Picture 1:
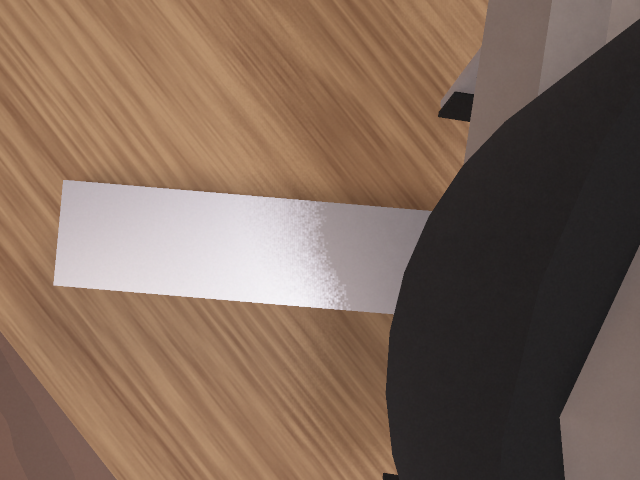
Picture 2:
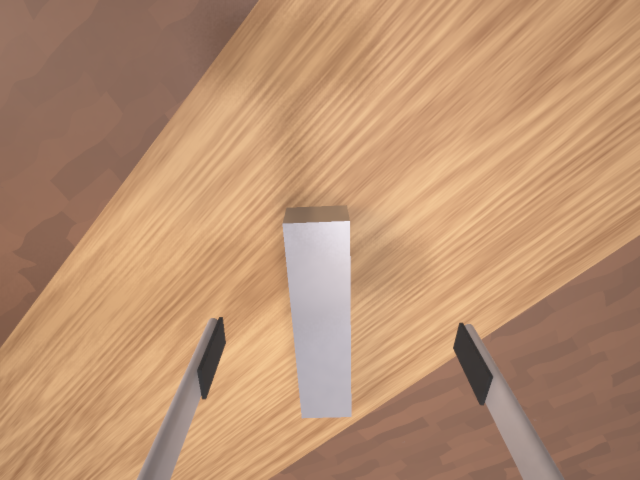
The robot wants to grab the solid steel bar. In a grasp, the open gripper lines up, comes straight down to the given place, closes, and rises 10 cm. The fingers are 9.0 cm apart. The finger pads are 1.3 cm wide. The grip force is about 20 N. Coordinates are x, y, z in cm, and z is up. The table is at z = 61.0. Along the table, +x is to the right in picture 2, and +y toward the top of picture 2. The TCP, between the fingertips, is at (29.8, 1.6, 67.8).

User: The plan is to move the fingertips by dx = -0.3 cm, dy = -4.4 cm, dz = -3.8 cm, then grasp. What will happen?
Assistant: The fingers miss it, and close on air.

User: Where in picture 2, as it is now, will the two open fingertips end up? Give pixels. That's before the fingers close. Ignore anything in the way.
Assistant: (246, 346) and (411, 350)

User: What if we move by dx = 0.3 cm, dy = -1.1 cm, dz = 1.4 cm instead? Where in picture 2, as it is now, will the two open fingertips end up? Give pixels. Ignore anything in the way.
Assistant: (226, 379) and (471, 384)

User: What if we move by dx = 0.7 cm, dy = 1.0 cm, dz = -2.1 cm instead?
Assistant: (251, 278) and (459, 283)

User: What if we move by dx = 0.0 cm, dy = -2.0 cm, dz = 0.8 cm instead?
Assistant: (225, 384) and (453, 389)

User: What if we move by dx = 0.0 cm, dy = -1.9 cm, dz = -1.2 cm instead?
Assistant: (236, 345) and (439, 350)

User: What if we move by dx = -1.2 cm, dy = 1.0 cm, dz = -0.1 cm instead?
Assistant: (190, 307) and (427, 312)

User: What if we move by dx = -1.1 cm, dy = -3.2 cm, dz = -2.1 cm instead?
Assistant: (220, 352) and (406, 356)

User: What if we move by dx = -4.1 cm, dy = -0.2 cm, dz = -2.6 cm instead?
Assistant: (149, 296) and (345, 301)
